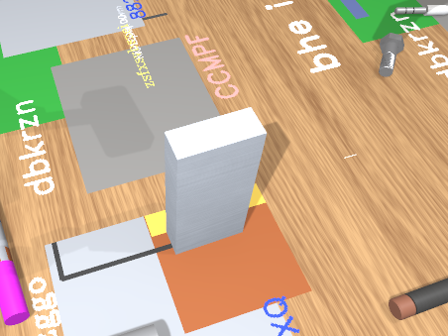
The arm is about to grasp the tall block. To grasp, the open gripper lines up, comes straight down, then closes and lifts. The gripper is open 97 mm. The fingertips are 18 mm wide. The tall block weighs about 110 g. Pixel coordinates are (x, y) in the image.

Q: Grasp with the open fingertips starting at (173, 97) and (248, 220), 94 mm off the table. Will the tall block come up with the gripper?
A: Yes.
